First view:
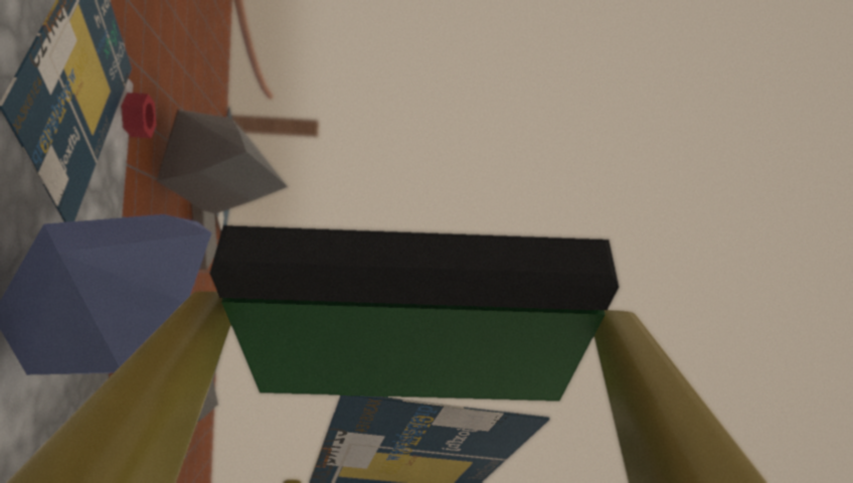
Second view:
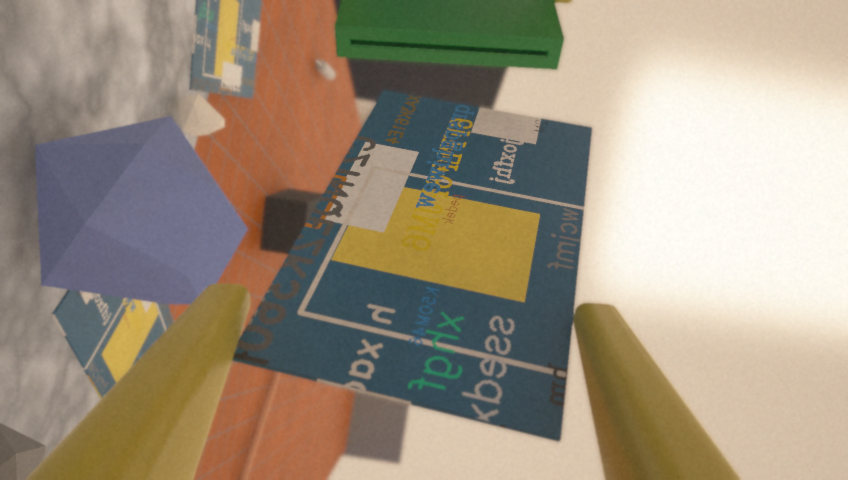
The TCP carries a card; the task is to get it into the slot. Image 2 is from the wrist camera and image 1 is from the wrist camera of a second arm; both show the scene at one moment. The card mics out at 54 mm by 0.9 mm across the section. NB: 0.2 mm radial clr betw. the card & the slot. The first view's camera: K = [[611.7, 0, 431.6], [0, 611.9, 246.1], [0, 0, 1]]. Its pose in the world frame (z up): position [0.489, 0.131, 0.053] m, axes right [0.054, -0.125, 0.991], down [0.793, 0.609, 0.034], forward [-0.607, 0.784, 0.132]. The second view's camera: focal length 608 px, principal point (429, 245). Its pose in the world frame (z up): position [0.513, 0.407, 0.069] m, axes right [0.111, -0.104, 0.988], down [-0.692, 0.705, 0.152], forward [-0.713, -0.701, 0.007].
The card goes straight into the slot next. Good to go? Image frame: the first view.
Not yet. Swing the card's rear end 12.3° right, pivoting on its leading end. Shift the card 0.9 cm left and 0.5 cm towards the camera. Then push it straight in.

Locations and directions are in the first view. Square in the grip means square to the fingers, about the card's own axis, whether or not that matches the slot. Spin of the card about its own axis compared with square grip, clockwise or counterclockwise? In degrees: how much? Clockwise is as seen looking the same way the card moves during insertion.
0.0°
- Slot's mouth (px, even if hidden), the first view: (411, 377)
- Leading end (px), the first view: (449, 405)
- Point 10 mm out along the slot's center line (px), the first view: (410, 396)
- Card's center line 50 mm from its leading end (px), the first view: (403, 469)
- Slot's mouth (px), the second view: (448, 48)
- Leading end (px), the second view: (485, 109)
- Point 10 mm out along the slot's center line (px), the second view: (448, 67)
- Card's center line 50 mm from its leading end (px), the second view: (440, 242)
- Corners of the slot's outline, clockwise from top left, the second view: (353, 40), (543, 52), (542, 56), (353, 45)
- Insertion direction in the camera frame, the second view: [0.03, -0.71, 0.70]
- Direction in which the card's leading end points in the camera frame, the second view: [0.24, -0.68, 0.69]
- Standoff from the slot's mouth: 2.3 cm
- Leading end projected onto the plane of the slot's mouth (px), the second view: (482, 63)
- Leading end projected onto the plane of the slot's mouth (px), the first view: (456, 362)
